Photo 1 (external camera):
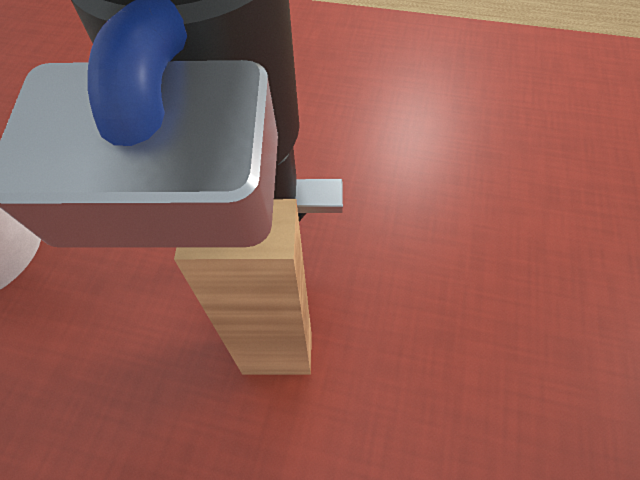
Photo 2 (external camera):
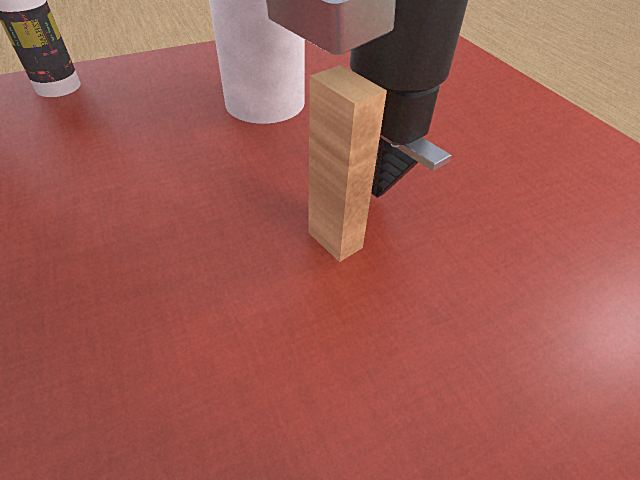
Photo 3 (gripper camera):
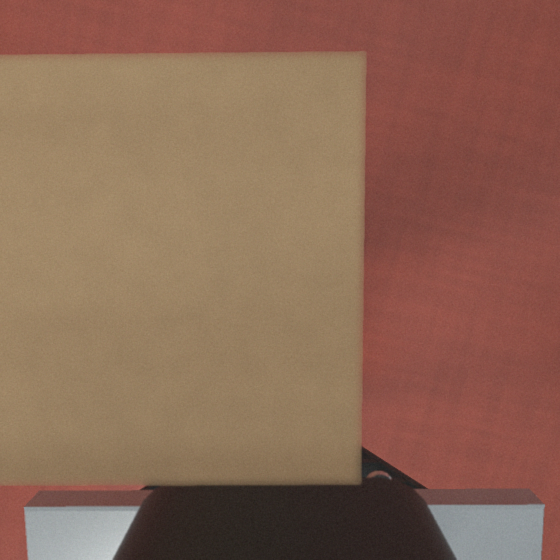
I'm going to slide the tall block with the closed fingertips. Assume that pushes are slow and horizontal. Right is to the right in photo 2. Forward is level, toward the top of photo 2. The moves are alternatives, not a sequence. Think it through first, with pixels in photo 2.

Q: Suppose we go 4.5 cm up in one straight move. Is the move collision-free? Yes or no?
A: Path of the gripper's tip: (377, 193) to (385, 144)
Height above the table: 0.6 cm to 5.1 cm
Nothing is in the way.
Answer: Yes

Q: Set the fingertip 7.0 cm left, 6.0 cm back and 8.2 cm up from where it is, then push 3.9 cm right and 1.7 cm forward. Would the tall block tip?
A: Center of mass: (340, 174)
Path: (276, 149) to (348, 133)
The push is 8.7 cm up, and the edge of the base is 1.1 cm past the center of mass.
Tipping takes table friction over about 0.1, and most tables have more.
Answer: Yes

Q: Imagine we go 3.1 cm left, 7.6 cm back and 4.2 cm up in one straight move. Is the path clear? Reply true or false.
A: Path of the gripper's tip: (377, 193) to (344, 224)
Height above the table: 0.6 cm to 4.8 cm
After 1.8 cm, the body of the gripper hits the tall block at (355, 75).
Answer: false
